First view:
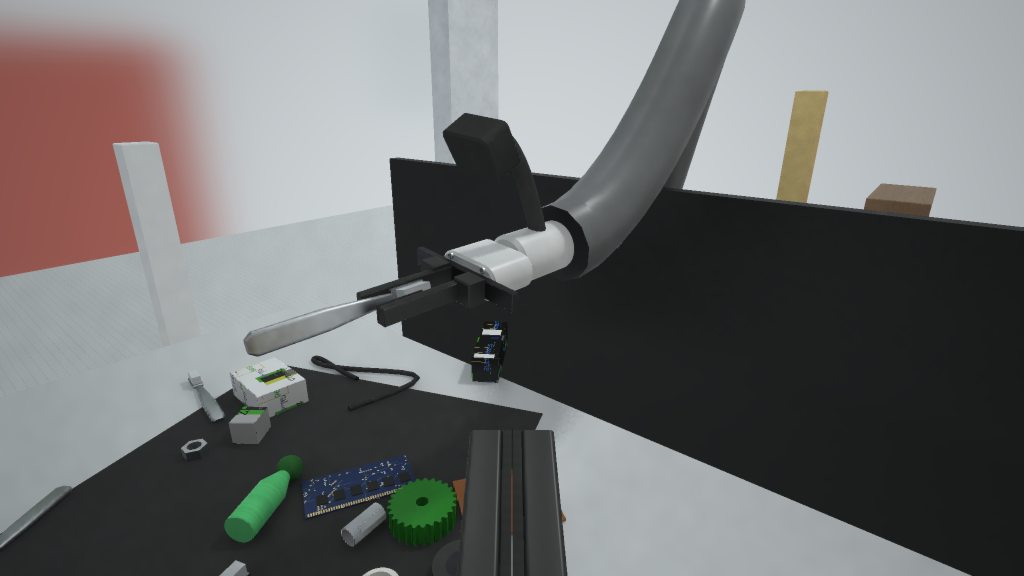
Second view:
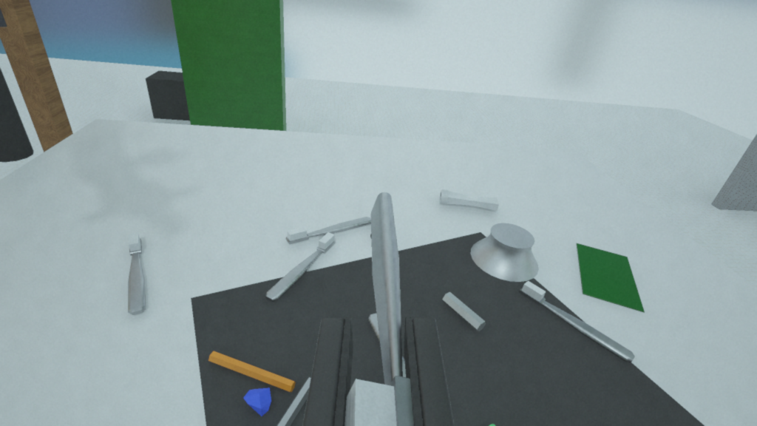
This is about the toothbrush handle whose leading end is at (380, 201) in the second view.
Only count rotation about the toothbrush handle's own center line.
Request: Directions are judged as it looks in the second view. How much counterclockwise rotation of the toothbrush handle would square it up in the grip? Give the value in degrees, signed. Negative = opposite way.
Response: 19.3

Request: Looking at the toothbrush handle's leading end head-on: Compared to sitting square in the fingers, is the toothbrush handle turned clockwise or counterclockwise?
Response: Counterclockwise

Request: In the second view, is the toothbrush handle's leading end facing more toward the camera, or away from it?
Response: Away

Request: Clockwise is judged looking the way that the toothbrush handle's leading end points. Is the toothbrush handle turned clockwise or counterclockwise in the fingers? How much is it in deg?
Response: 19.3° clockwise
